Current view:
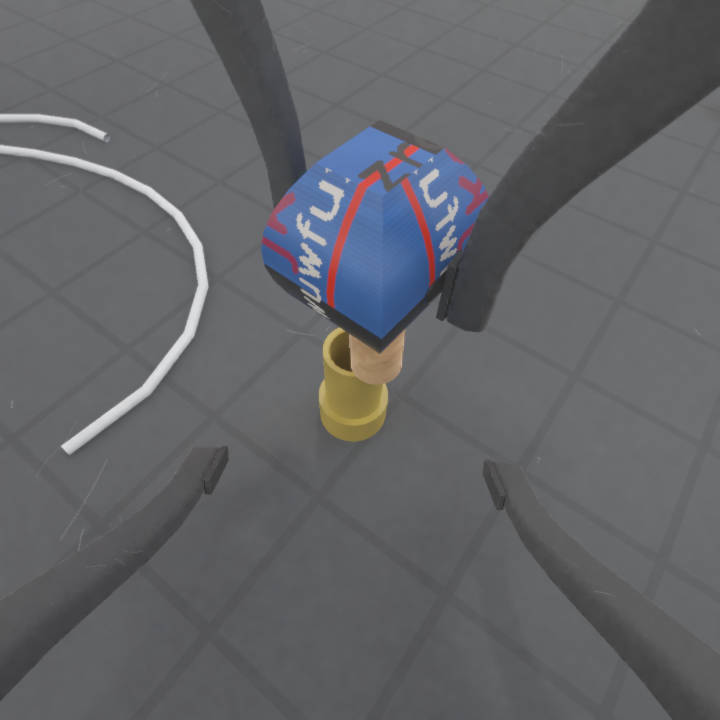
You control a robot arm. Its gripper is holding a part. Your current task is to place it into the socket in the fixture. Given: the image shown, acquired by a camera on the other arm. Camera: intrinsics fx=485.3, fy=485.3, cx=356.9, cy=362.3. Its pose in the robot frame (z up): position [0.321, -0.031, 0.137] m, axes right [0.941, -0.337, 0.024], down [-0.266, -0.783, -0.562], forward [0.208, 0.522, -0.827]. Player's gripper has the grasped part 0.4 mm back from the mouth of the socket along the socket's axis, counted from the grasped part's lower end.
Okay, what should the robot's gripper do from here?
Tilt the part's upper end 2° to the right, pivoting on its leading end. Move the part 5.7 mm to the left and 4.4 mm away from the viewer. Then guide it straight in.
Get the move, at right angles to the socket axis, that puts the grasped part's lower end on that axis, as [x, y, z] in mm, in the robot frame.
[-3.4, 6.3, 0.0]
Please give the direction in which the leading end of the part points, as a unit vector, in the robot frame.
[0.04, -0.02, -1.00]
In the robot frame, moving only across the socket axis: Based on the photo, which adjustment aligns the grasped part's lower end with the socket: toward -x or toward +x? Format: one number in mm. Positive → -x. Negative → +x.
3.4
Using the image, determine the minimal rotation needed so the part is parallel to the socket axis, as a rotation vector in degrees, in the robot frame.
[1, 2, 0]
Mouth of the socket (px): (355, 349)
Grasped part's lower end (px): (376, 364)
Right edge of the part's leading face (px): (400, 365)
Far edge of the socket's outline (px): (356, 329)
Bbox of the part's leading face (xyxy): [351, 344, 400, 384]
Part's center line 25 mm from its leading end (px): (377, 297)
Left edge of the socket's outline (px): (329, 347)
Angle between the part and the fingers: 3°
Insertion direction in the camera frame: [-0.02, 0.56, 0.83]
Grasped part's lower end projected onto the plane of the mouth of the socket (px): (376, 365)
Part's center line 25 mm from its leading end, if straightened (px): (382, 298)
